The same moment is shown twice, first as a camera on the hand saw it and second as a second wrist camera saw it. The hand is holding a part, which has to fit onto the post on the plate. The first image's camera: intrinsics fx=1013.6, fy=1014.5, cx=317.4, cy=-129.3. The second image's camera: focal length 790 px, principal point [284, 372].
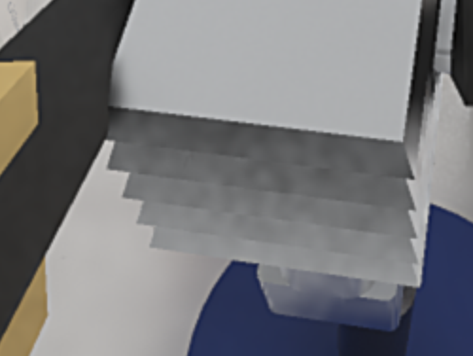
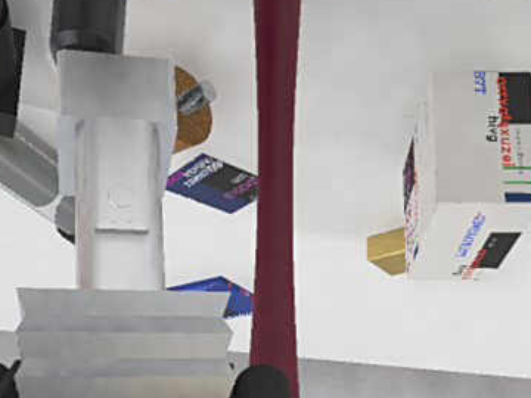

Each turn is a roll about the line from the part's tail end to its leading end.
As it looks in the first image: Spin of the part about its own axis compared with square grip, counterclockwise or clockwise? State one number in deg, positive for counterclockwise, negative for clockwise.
-12
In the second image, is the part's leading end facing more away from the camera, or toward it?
Away
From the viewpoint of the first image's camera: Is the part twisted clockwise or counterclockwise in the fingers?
Clockwise
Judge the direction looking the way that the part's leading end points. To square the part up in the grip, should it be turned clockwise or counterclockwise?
Counterclockwise
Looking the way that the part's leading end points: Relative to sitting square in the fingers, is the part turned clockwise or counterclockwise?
Clockwise
